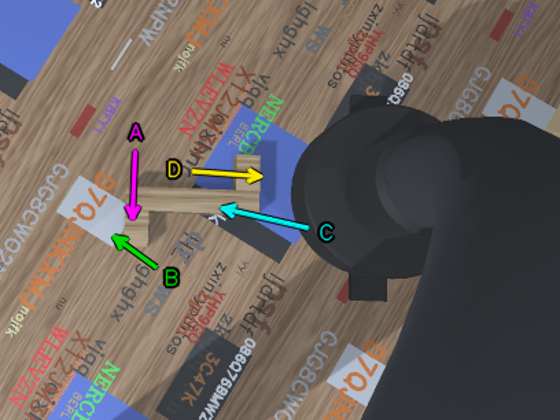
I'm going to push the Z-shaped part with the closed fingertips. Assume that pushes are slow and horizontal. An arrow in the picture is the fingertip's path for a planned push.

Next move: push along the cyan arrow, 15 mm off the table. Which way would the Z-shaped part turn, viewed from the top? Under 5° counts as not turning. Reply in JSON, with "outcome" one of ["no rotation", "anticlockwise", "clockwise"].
{"outcome": "no rotation"}
